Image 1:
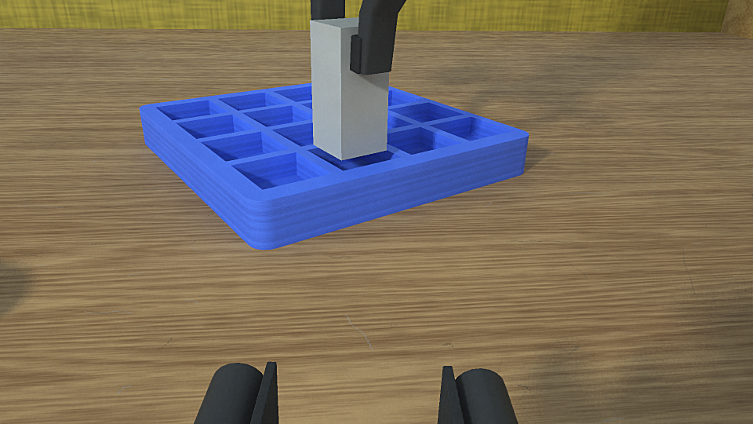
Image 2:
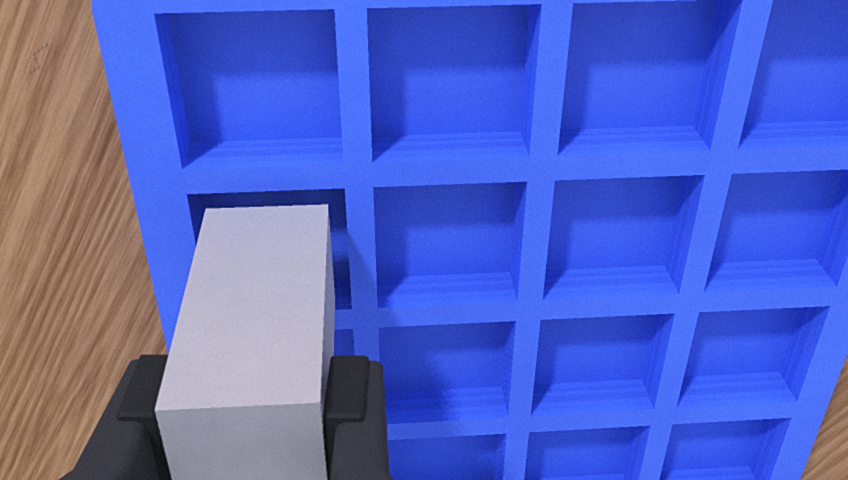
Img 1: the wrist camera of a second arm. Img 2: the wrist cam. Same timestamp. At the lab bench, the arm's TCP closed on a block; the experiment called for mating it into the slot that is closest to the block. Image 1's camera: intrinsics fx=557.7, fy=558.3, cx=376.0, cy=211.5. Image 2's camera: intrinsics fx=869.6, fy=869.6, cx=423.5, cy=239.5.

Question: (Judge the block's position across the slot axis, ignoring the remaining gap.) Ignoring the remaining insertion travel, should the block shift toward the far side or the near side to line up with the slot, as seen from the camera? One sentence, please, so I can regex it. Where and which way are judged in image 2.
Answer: It should shift toward the far side.
